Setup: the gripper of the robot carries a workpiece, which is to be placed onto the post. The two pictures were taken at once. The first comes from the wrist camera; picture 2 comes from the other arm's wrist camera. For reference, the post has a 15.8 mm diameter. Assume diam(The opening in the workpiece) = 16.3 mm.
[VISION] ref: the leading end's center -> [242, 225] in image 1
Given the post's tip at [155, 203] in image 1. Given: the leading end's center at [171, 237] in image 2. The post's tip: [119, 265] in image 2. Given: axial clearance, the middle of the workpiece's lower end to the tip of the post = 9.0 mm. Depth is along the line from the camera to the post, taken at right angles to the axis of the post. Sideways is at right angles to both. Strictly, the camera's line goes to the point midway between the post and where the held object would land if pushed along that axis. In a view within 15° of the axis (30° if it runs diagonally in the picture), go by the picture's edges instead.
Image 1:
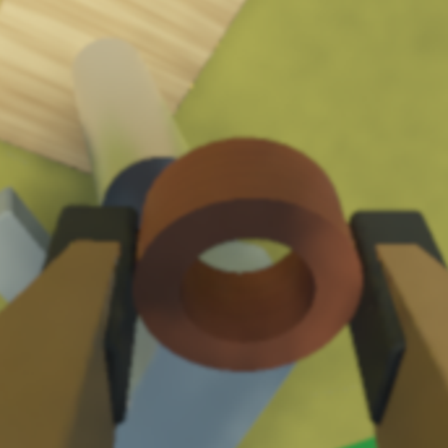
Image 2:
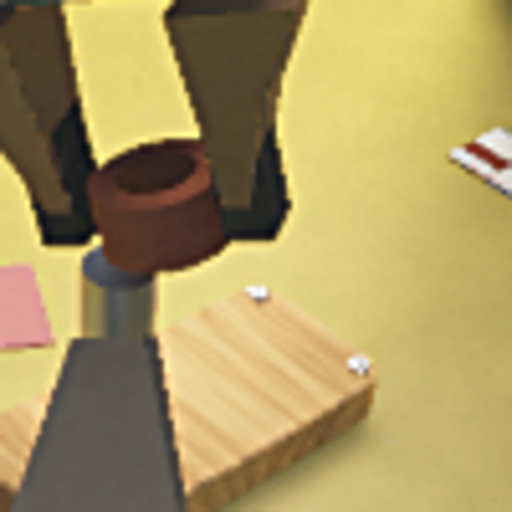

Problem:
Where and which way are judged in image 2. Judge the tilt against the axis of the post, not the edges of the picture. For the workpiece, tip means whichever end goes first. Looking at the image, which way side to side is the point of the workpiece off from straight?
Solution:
Right

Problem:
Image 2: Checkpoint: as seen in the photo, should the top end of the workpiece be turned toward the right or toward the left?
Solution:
right

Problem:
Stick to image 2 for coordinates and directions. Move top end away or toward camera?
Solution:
toward

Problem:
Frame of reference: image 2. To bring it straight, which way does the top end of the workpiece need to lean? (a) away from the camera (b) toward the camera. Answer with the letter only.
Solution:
b

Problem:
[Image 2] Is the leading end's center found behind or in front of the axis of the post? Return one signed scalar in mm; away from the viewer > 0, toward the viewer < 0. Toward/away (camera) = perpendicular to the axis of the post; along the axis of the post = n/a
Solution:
-2.3

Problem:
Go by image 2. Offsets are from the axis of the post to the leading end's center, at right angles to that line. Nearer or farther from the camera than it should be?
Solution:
nearer

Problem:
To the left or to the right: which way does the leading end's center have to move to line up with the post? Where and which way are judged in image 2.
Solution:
Left

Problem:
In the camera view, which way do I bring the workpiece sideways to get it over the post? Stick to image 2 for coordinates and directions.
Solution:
To the left

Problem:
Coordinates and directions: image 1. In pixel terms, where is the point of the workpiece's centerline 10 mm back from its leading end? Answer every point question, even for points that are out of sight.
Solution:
[246, 271]

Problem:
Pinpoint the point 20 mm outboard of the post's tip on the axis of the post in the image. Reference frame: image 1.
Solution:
[189, 293]

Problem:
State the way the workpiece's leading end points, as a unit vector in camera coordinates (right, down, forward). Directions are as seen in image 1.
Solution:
[0.02, -0.55, 0.84]

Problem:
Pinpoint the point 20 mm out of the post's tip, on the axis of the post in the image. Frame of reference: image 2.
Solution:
[122, 182]

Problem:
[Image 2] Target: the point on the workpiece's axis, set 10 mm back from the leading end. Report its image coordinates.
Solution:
[161, 193]

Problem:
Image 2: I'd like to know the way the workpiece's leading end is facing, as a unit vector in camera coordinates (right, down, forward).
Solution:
[0.28, 0.85, 0.43]

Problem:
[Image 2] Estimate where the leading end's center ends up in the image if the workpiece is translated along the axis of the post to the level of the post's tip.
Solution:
[170, 274]

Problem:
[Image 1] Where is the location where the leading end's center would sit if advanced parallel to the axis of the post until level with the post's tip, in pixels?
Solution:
[223, 190]
